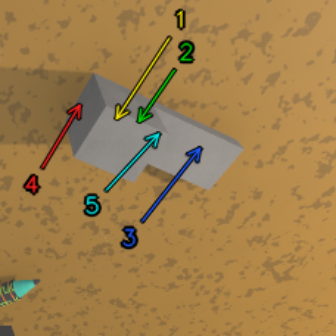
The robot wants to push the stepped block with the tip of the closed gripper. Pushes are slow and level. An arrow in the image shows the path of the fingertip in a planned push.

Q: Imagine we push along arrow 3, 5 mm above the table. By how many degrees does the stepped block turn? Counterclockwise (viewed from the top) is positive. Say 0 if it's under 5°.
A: 21
